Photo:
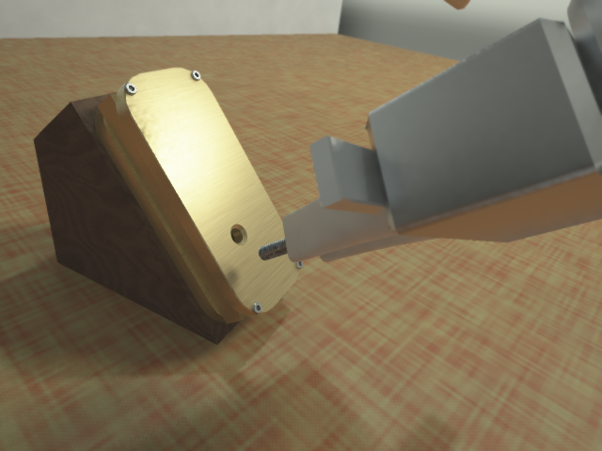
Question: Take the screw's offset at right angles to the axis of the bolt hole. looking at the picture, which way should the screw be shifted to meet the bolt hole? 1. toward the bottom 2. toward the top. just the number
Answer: 2

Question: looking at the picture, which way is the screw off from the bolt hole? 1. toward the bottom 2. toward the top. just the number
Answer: 1

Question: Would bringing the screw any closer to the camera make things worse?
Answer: Yes

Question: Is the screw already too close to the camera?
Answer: Yes

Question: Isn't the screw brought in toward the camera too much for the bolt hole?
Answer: Yes
